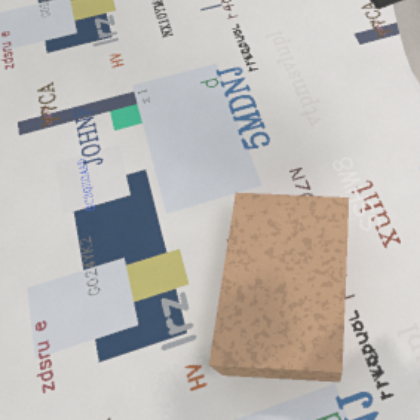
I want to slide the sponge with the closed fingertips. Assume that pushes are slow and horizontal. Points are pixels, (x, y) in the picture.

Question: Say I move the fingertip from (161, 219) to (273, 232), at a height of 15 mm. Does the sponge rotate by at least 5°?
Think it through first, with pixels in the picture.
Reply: In the picture, it goes mostly right.
The center of mass is at (286, 285).
The push's line passes above the center of mass.
Pushing right, above the center of mass, turns it clockwise.
Answer: Yes.
